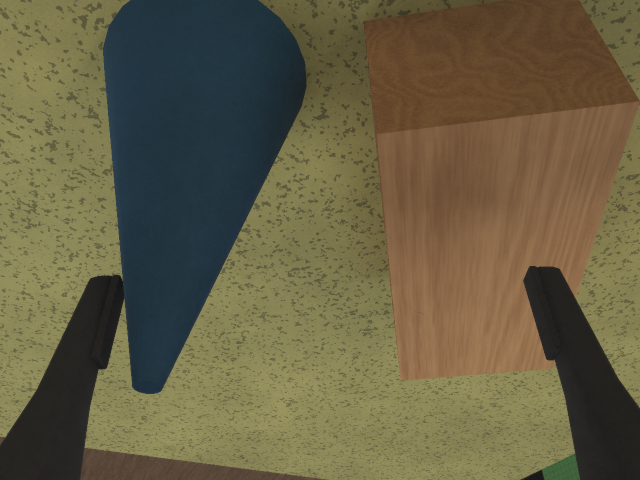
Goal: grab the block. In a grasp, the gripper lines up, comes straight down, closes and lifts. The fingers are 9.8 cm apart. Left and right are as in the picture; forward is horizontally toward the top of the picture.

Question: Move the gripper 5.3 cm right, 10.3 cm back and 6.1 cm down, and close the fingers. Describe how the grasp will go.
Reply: It slips out as the fingers close.

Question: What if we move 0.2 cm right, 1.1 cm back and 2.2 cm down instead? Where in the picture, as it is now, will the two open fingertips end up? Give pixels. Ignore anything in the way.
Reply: [157, 241] and [505, 233]
